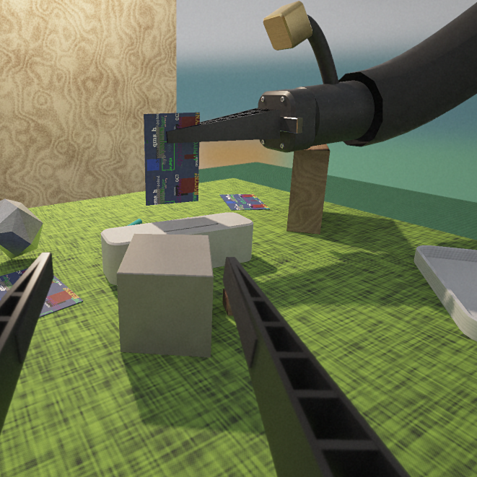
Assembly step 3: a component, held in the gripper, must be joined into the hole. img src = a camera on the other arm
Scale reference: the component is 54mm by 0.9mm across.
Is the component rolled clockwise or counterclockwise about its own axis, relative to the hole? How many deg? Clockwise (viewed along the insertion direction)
5 deg clockwise
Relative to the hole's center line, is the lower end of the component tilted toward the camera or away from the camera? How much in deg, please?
0 deg
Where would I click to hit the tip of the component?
(172, 203)
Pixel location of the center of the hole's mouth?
(192, 227)
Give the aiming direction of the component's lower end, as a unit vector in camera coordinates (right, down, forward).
[0.02, 0.96, 0.29]
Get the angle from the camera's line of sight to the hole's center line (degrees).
71
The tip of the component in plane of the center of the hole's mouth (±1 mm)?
no
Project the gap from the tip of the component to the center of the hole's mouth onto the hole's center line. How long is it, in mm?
13.8 mm
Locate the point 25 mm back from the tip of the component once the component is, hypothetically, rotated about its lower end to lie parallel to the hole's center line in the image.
(172, 178)
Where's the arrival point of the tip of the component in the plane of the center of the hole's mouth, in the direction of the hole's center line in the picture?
(172, 216)
